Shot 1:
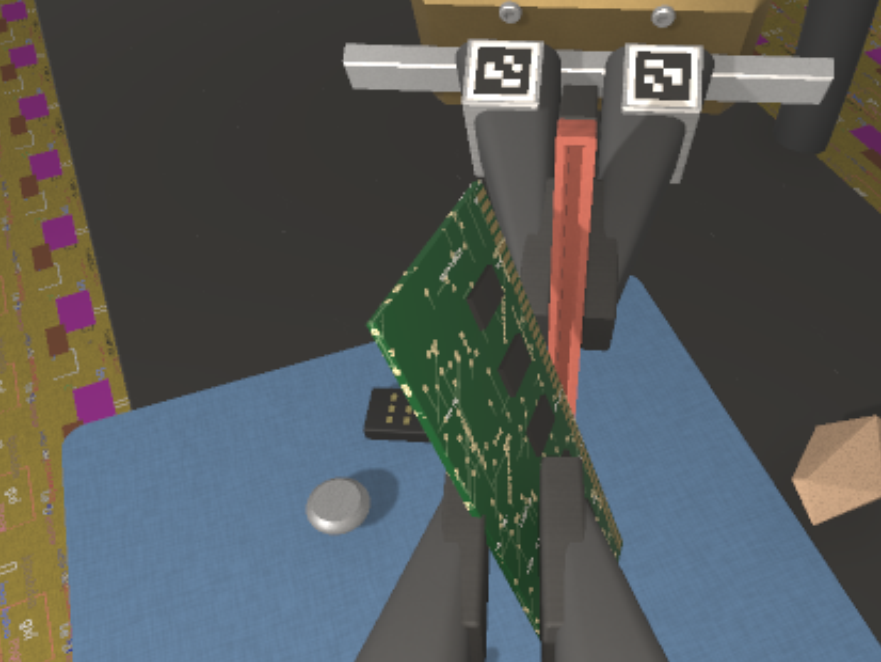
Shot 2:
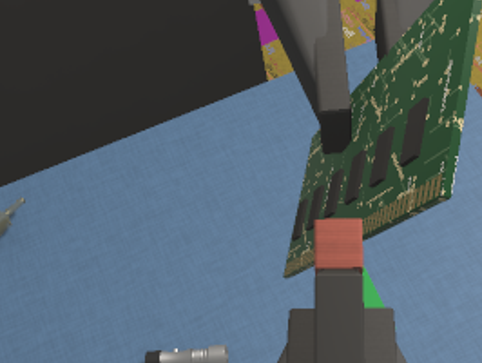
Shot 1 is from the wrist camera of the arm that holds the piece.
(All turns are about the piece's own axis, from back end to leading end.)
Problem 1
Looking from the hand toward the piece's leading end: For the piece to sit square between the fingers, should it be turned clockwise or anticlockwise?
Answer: Clockwise
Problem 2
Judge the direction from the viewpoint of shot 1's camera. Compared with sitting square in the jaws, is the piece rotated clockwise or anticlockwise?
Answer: Anticlockwise
